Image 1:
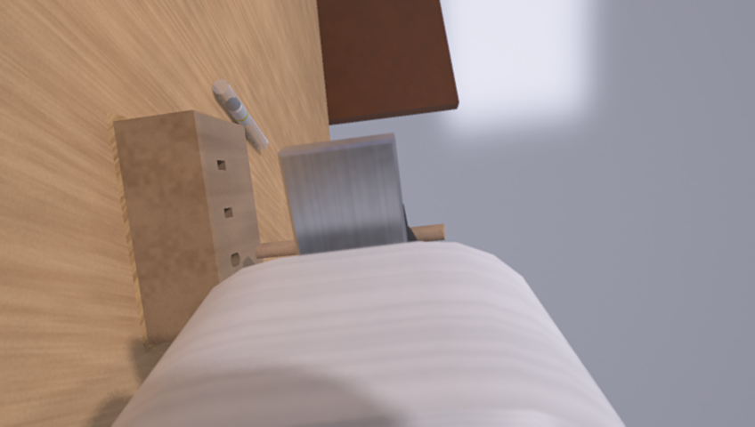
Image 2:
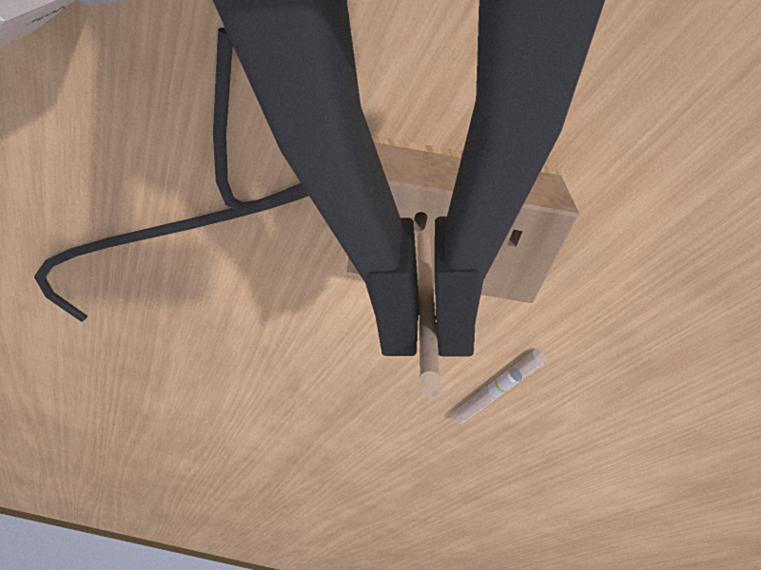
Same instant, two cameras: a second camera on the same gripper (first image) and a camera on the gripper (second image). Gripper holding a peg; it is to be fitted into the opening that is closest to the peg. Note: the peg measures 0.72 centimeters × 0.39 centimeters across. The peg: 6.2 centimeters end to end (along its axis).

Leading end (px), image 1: (259, 250)
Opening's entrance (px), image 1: (235, 259)
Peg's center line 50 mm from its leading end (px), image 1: (405, 235)
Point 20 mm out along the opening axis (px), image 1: (293, 253)
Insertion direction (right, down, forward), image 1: [-0.99, 0.12, 0.09]
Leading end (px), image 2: (423, 241)
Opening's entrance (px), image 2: (419, 221)
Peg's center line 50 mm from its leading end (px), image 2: (428, 344)
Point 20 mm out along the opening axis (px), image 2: (418, 258)
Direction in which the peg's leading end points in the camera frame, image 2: [0.06, -0.54, 0.84]
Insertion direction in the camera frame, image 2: [0.09, -0.65, 0.76]
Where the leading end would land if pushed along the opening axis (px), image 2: (424, 227)
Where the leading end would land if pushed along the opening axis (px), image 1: (236, 253)
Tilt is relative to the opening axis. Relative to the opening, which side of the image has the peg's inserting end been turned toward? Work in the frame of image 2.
Left
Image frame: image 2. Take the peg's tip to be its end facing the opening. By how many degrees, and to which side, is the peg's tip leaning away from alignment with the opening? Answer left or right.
2 degrees, left
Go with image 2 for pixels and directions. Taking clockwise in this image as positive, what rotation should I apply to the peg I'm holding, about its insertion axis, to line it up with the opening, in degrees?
+14°
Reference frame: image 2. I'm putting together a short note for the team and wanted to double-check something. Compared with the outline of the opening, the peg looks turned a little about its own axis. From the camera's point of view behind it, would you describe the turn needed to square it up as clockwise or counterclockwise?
Clockwise
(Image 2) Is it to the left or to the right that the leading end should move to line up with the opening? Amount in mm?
Left, 1 mm
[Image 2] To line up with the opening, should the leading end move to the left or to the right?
Left
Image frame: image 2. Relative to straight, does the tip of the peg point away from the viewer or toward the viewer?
away
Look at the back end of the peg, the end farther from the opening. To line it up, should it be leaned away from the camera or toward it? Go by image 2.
Away
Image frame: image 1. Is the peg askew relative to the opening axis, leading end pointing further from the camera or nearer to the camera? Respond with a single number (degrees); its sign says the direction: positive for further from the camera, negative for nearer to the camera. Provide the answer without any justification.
8
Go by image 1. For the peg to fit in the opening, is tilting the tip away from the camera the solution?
No
